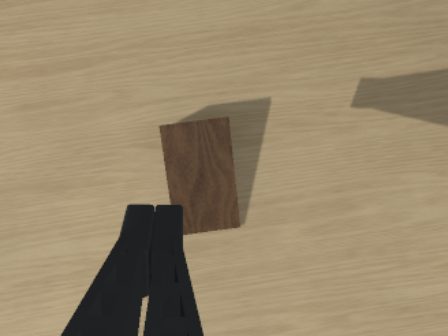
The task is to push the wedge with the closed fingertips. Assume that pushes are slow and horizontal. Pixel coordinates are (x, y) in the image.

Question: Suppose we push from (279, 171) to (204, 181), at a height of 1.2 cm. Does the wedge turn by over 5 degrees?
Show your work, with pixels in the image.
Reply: In the image, it goes mostly left.
The center of mass is at (198, 162).
The push's line passes below the center of mass.
Pushing left, below the center of mass, turns it clockwise.
Answer: Yes.
